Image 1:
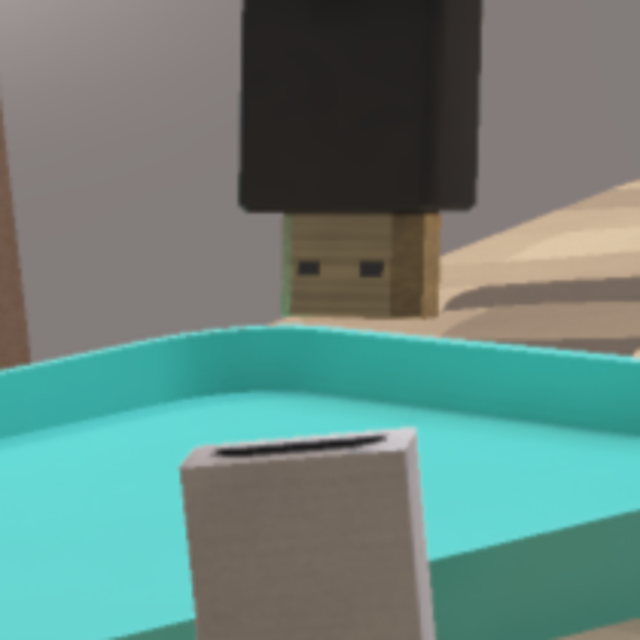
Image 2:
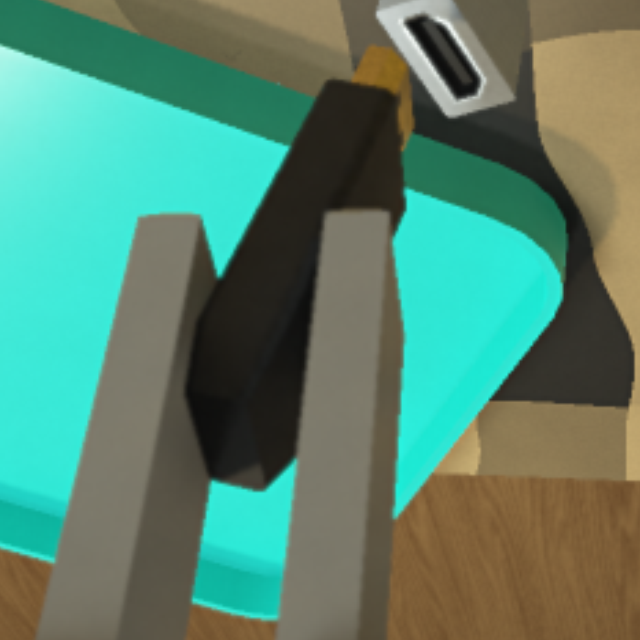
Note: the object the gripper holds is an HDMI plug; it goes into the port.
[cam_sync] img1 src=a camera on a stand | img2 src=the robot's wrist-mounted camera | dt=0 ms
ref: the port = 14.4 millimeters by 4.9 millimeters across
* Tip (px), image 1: (353, 317)
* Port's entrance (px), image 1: (297, 447)
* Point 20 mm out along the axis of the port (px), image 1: (274, 217)
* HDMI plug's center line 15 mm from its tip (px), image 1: (357, 141)
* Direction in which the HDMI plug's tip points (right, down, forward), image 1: [0.01, 0.99, 0.16]
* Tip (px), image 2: (393, 92)
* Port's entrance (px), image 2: (447, 57)
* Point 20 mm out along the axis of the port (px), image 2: (423, 178)
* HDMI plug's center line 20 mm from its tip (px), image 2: (333, 216)
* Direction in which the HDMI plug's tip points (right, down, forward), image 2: [0.26, -0.64, 0.72]
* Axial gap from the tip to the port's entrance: 10 mm
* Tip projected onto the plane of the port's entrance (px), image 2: (407, 32)
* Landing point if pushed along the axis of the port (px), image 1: (364, 436)

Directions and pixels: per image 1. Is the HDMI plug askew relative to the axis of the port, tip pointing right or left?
Left

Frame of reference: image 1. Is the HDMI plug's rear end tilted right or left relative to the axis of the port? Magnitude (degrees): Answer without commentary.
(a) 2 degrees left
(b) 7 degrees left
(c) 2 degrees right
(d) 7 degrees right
d

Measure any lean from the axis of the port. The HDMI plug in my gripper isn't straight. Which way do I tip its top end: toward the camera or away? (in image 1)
Toward the camera.

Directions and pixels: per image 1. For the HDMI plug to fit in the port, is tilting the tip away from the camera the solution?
Yes

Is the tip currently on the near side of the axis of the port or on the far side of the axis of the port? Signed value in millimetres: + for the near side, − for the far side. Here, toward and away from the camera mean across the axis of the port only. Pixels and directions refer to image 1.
-2

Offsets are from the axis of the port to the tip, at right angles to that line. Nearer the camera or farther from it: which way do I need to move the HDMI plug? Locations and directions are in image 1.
Nearer the camera.

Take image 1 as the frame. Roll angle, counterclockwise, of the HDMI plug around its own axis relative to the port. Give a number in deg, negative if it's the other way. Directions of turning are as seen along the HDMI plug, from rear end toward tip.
-25

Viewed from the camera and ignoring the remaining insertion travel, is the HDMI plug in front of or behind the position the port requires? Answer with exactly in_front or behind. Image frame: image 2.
in_front

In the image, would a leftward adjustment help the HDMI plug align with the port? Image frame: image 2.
No

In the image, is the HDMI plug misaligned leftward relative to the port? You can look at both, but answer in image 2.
Yes
